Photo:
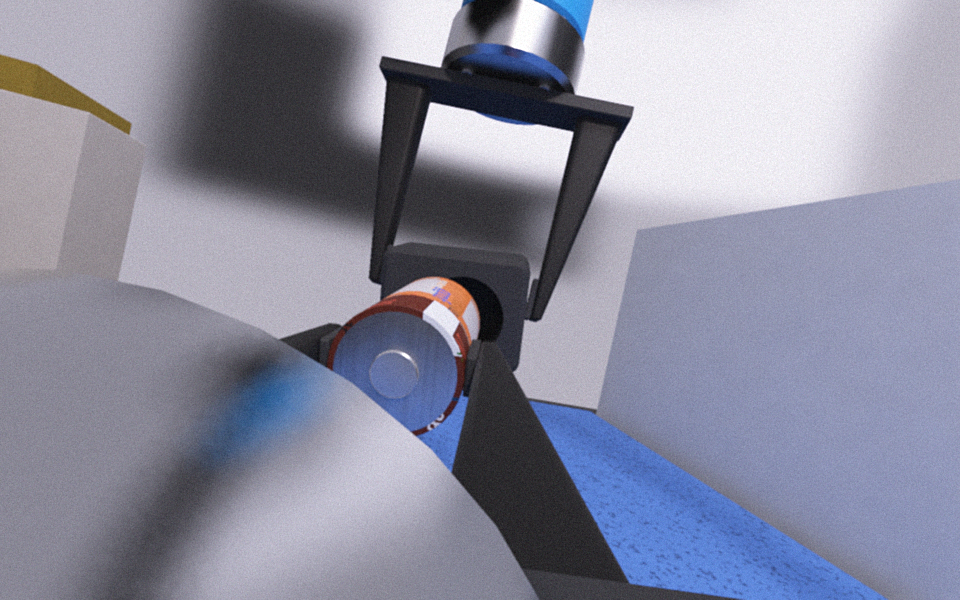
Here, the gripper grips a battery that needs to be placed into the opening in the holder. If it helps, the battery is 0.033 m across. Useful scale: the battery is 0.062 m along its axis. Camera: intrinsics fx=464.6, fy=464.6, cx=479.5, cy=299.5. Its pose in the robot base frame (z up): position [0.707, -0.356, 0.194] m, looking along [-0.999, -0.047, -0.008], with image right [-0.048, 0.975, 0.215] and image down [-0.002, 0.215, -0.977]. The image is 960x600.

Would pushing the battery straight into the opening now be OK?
No. Move the battery 8 mm right and 3 mm toward the bottom of the picture. Then slide it straight in.
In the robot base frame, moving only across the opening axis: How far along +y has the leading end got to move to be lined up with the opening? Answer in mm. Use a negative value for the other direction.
+8
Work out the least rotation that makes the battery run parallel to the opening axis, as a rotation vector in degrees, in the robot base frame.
[0, 2, -1]
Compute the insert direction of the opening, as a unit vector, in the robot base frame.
[-0.98, 0.00, 0.19]
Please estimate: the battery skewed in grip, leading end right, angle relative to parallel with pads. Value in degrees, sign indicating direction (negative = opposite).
0
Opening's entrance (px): (462, 317)
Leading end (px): (434, 321)
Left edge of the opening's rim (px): (421, 316)
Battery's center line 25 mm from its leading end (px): (422, 337)
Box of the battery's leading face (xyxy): [390, 276, 479, 365]
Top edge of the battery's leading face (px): (434, 276)
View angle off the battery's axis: 15 deg
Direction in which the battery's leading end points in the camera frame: [0.06, -0.15, 0.99]
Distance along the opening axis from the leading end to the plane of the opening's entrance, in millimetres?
Hard to tell when looking along the axis: about 8 to 28 mm. A look from the side would help.
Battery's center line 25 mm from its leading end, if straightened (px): (420, 339)
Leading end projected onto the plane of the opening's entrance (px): (443, 310)
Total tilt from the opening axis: 2 deg
